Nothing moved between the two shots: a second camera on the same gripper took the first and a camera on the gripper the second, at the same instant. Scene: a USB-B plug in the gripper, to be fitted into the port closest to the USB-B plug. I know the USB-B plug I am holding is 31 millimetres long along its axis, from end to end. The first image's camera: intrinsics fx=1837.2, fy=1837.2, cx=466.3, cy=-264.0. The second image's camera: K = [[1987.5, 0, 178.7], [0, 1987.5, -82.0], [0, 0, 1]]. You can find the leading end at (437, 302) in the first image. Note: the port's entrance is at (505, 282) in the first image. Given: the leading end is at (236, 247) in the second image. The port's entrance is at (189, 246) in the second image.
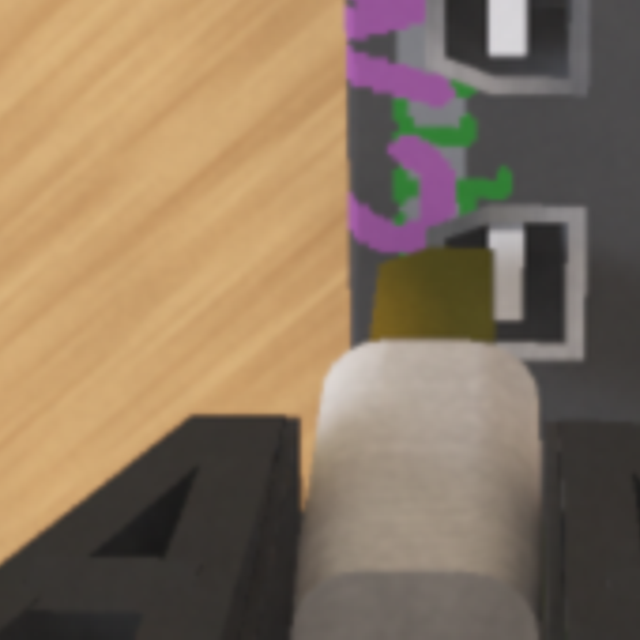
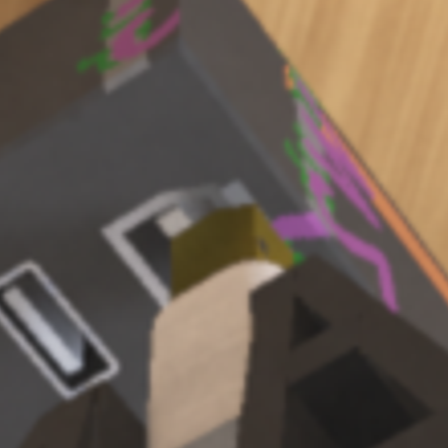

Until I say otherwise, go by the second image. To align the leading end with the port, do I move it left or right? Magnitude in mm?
Left, 3.9 mm
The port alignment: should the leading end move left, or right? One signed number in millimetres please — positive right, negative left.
-3.9
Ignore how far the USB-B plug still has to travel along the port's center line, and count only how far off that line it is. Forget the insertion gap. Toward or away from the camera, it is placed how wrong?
Too much toward the camera
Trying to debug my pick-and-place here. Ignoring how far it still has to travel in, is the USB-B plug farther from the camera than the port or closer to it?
Closer
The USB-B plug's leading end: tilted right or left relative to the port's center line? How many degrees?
Right, 0.9°
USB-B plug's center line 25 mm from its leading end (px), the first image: (420, 570)
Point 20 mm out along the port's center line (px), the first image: (501, 472)
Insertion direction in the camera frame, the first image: [0.03, -0.23, 0.97]
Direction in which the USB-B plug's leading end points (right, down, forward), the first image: [0.02, -0.24, 0.97]
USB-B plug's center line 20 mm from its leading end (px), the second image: (239, 389)
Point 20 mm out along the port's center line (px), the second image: (191, 385)
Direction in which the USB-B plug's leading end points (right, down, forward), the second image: [0.02, -0.36, 0.93]
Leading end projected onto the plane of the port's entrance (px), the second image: (235, 225)
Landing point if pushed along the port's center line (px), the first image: (439, 274)
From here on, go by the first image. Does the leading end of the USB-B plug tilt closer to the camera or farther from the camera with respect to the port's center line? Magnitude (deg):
Closer, 0.5°
